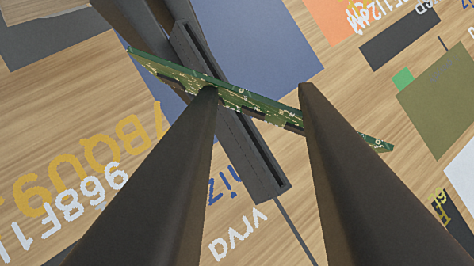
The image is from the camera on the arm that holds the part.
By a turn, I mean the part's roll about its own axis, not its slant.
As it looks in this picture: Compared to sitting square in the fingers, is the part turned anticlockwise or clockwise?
clockwise
